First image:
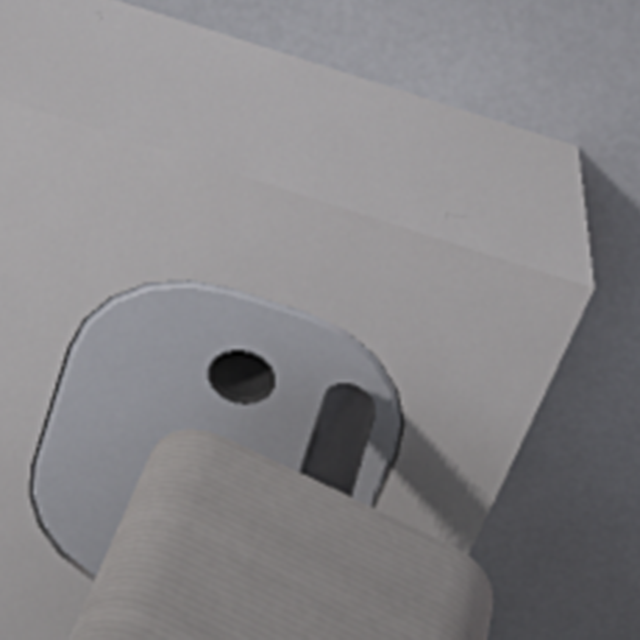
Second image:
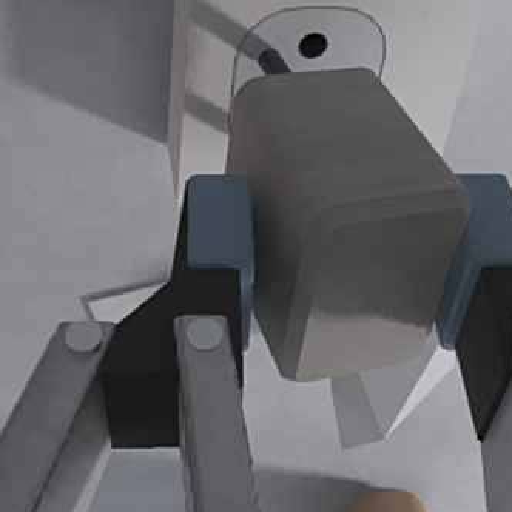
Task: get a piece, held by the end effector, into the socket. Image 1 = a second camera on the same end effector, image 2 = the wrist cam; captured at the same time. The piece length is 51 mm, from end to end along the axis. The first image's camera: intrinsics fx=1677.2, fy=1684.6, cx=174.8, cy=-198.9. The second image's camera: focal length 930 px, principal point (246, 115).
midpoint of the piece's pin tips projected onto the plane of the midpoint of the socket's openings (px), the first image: (314, 474)

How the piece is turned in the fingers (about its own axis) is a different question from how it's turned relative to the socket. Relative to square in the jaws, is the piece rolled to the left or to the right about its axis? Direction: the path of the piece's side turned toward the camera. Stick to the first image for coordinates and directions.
right

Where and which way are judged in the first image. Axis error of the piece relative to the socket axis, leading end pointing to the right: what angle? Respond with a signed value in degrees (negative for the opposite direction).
9

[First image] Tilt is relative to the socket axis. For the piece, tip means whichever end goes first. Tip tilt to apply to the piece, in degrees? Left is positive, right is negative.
+9°
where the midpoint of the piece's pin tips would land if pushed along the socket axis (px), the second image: (260, 98)
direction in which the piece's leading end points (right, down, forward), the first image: [0.30, -0.36, 0.88]

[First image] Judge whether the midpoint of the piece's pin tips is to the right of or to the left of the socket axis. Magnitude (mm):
right, 9 mm

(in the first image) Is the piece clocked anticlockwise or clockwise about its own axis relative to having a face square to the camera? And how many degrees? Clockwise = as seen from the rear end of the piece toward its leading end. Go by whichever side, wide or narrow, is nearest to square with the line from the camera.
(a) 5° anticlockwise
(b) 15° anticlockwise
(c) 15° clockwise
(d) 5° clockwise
d
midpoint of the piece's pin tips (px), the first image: (313, 480)
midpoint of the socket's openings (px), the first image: (210, 460)
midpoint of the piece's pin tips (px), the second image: (261, 101)
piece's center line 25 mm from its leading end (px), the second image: (311, 185)
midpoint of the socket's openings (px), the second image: (306, 88)
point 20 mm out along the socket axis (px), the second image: (332, 156)
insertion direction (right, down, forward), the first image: [0.15, -0.38, 0.91]

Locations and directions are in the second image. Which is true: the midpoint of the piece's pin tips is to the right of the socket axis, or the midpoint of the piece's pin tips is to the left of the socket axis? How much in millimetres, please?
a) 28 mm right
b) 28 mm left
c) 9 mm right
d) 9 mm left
d

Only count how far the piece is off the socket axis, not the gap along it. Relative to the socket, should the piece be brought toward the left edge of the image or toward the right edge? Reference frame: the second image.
It should be brought toward the right edge.
